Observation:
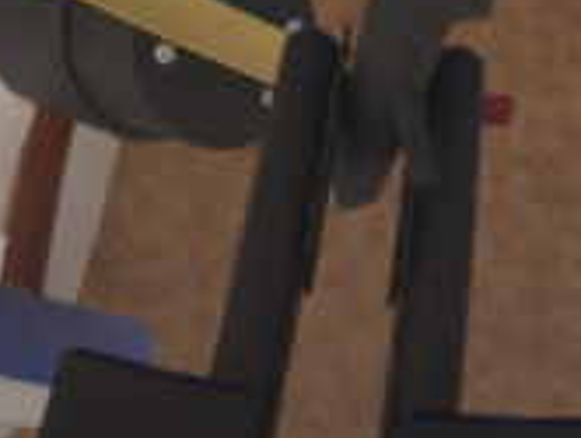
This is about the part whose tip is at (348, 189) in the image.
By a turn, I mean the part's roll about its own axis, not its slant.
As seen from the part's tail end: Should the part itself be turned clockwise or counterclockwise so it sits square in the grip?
clockwise
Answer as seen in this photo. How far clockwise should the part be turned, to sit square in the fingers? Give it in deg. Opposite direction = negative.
+17
